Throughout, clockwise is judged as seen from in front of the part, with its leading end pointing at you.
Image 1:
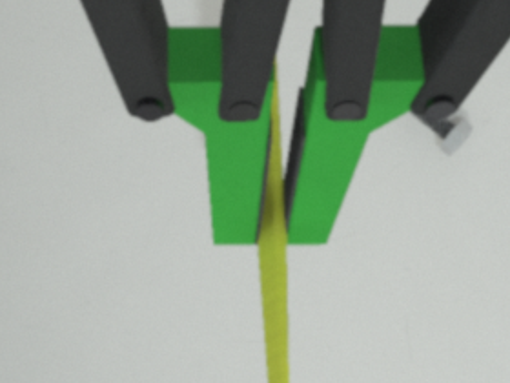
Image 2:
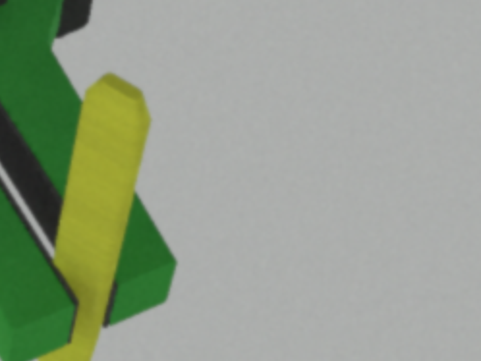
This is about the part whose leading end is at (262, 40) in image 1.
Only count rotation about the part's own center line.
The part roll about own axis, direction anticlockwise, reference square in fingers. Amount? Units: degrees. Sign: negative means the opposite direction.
28

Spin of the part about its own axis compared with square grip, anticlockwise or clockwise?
anticlockwise
